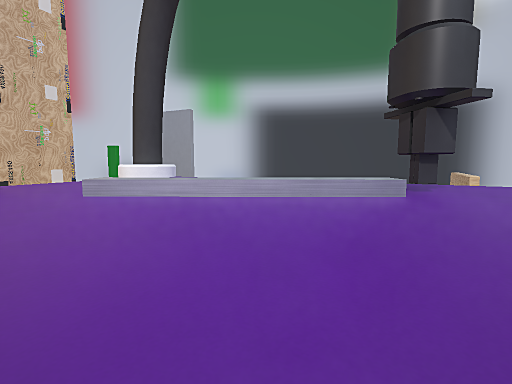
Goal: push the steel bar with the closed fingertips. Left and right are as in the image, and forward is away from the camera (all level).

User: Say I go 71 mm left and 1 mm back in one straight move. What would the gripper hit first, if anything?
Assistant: The steel bar
